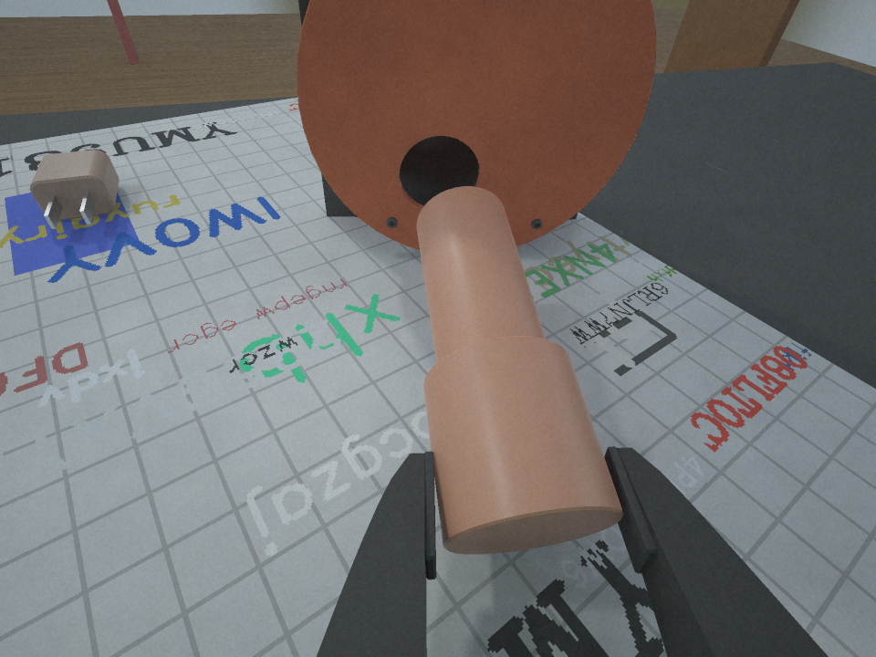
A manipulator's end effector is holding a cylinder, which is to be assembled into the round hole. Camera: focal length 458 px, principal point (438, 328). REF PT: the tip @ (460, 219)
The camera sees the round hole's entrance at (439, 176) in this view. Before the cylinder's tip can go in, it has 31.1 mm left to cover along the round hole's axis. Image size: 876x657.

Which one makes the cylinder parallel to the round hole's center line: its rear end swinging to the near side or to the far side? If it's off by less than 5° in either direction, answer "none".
Near side
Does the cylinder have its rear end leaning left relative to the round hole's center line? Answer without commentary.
No
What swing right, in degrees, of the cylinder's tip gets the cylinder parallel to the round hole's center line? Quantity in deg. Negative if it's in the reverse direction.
2
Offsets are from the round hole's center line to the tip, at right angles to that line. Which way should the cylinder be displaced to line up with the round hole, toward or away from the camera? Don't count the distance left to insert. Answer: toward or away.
toward
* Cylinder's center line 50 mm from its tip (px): (488, 342)
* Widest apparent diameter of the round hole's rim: 81 px
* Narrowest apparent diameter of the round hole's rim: 76 px
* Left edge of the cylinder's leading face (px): (422, 227)
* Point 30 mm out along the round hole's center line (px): (445, 217)
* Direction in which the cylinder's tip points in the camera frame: [-0.13, -0.81, 0.57]
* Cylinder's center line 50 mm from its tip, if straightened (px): (479, 321)
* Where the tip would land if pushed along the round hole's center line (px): (452, 176)
